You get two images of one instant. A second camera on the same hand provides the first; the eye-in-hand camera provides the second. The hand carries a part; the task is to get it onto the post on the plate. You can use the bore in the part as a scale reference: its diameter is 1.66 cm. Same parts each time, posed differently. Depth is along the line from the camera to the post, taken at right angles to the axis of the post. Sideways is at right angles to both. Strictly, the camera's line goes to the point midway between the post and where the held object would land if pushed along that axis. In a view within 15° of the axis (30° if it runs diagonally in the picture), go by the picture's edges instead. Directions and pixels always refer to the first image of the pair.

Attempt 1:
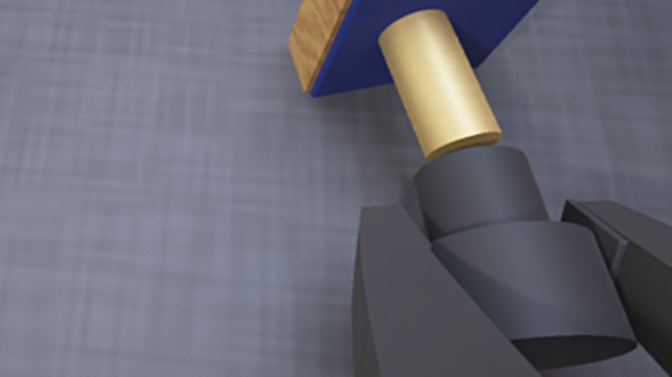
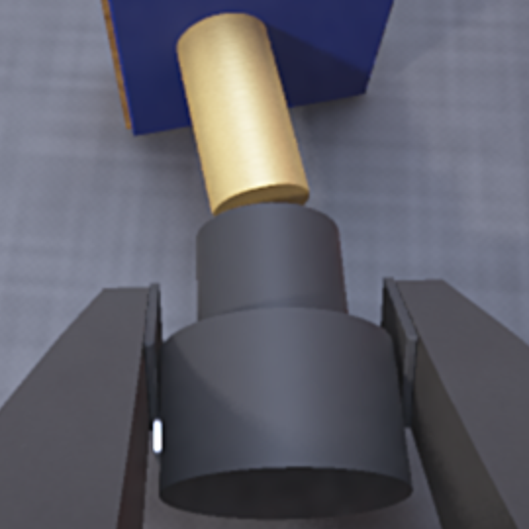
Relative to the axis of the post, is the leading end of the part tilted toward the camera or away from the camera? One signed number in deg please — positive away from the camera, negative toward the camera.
11

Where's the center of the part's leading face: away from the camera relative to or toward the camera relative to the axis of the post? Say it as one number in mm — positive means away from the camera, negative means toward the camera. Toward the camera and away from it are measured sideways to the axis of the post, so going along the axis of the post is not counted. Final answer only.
2

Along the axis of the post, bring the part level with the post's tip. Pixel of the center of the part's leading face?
x=459, y=151

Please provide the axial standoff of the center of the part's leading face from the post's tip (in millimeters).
5

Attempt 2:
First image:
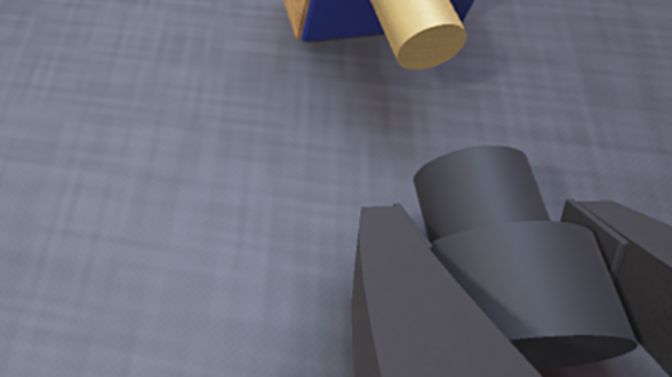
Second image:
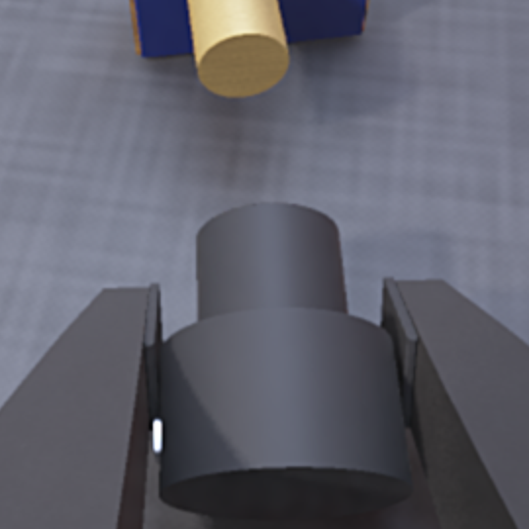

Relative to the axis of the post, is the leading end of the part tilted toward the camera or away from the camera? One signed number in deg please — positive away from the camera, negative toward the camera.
-1

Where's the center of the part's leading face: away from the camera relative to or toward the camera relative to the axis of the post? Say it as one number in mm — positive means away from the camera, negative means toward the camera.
6

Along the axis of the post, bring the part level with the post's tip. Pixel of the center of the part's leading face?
x=420, y=68

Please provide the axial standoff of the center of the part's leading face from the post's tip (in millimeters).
31
